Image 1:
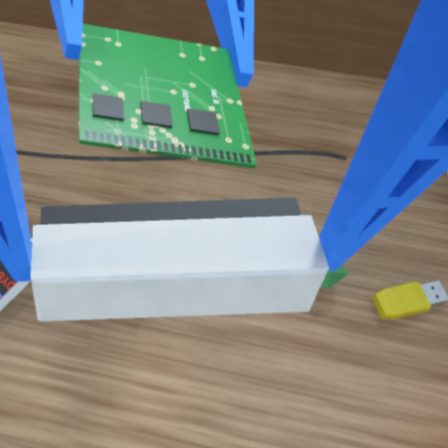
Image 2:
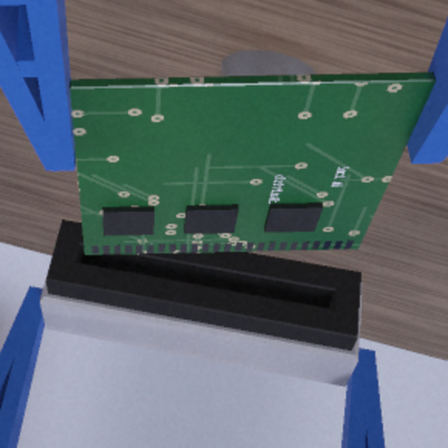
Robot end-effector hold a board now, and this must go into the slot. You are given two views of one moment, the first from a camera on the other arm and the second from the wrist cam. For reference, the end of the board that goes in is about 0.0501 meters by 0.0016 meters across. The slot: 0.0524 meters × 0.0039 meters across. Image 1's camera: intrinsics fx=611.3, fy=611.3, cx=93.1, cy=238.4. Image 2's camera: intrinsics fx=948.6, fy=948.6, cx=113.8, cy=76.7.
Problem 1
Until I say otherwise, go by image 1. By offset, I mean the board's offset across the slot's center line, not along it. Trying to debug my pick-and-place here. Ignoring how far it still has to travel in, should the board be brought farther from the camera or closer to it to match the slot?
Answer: Farther
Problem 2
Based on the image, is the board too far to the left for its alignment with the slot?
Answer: No
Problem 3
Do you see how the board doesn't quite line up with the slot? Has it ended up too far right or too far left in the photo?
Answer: It's ended up too far right.
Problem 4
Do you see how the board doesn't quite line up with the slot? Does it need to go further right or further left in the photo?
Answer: It needs to go further left.
